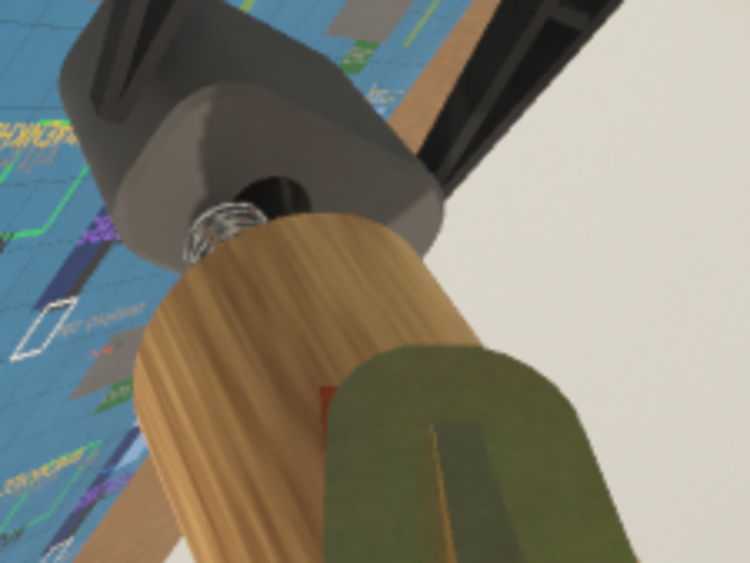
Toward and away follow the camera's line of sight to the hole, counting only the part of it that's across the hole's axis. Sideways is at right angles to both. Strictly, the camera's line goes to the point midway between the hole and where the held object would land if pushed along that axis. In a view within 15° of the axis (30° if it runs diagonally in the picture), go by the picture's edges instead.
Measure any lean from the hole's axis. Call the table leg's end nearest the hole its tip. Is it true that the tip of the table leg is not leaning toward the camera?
Yes
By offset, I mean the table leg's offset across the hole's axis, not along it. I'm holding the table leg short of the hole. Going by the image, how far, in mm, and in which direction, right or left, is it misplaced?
5.1 mm, left
